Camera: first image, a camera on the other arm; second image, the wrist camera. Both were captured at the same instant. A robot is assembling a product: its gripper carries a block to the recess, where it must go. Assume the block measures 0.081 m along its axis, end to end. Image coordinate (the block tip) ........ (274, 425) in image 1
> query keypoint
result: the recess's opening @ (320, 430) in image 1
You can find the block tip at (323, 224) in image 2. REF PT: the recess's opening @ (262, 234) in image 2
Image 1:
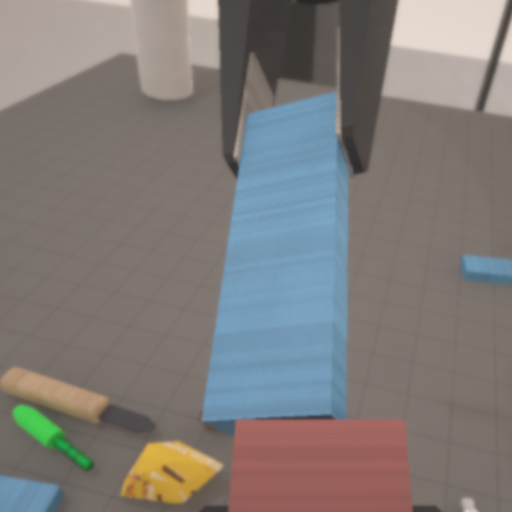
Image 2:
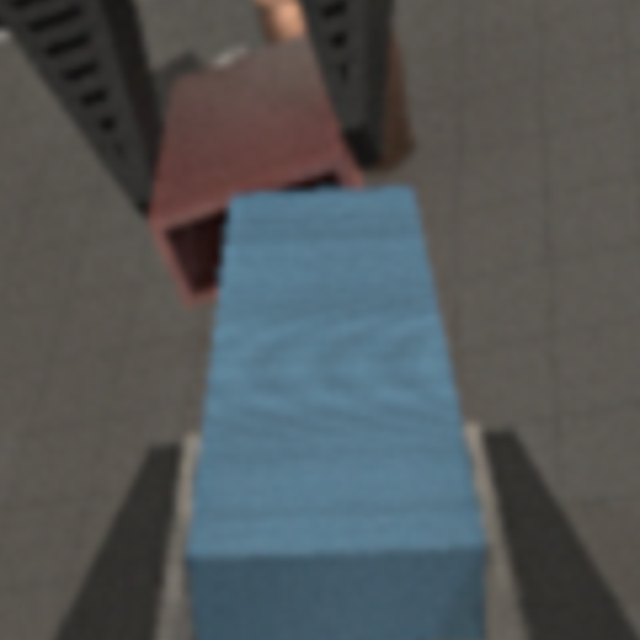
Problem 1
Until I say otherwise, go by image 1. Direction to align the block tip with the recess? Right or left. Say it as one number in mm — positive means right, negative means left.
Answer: 8.4
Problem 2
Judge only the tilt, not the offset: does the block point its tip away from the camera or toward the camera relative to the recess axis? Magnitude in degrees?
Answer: Away, 1°
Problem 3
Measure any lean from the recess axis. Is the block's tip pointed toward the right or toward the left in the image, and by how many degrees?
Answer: Toward the left, 2°
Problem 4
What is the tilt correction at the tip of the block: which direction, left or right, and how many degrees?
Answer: Right, 2°
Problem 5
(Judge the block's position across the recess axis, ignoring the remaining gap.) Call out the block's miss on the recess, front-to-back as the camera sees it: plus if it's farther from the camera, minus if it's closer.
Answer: +1.6 mm
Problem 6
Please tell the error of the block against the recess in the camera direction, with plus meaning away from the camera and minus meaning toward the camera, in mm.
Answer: +1.6 mm
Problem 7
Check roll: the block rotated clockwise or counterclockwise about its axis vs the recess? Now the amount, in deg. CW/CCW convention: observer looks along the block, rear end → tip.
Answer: Clockwise, 18°
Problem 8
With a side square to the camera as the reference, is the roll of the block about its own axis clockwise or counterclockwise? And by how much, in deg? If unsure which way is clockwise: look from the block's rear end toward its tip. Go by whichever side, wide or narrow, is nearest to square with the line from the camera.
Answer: Clockwise, 24°
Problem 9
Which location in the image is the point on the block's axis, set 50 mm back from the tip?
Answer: (290, 212)
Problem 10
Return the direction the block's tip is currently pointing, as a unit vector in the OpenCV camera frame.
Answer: [-0.03, 0.89, -0.46]
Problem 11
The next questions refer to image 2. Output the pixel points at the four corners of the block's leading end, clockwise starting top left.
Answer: (231, 193), (412, 186), (413, 254), (236, 261)
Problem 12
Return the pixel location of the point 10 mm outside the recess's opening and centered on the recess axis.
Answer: (263, 263)
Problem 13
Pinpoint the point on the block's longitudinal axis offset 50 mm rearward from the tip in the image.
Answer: (331, 408)
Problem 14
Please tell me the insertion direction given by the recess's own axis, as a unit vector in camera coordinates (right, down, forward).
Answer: [-0.05, -0.41, 0.91]
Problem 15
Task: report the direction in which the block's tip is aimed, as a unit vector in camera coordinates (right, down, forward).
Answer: [-0.01, -0.41, 0.91]
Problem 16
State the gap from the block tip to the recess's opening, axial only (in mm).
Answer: 1.1 mm
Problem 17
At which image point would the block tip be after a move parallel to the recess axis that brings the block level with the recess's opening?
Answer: (323, 221)
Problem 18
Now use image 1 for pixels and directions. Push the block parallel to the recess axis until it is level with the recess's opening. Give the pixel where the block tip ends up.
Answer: (274, 431)
